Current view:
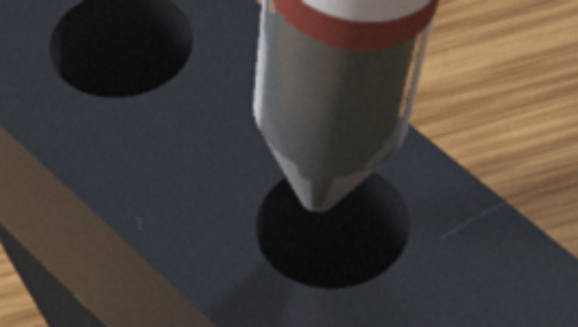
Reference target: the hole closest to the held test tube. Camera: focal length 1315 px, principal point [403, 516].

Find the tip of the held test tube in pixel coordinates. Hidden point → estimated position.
[317, 197]

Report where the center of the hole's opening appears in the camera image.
[332, 224]

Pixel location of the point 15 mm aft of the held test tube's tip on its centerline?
[330, 117]

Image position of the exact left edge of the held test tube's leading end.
[299, 196]

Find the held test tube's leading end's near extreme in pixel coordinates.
[318, 211]

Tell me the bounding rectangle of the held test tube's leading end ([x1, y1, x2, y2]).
[300, 182, 335, 211]

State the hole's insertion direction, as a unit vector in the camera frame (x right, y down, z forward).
[0.00, 0.43, 0.90]

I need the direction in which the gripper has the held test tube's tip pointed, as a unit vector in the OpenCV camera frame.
[-0.16, 0.40, 0.90]

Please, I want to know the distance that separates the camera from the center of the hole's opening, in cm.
17.4 cm

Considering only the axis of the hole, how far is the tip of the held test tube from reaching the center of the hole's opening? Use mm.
5 mm

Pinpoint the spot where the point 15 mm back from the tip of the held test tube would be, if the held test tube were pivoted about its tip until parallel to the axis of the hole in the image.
[310, 113]

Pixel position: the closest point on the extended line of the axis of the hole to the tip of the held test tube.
[331, 201]

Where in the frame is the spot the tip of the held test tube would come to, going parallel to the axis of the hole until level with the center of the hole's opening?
[319, 220]

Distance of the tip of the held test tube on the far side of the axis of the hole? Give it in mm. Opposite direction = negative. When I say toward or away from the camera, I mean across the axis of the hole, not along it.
1

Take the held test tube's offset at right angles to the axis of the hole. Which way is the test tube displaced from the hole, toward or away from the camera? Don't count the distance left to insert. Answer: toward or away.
away

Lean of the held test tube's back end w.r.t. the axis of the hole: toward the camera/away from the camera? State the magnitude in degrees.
2° toward

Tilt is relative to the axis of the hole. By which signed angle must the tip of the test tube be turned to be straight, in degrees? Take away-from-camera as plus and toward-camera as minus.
-2°

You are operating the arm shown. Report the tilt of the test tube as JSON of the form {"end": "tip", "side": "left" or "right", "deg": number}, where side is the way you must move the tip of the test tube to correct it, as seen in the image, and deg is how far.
{"end": "tip", "side": "right", "deg": 9}

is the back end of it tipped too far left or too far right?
right

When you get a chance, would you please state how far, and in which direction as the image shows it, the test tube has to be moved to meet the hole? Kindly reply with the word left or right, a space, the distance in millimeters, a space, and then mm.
right 2 mm

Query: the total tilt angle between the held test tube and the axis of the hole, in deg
9
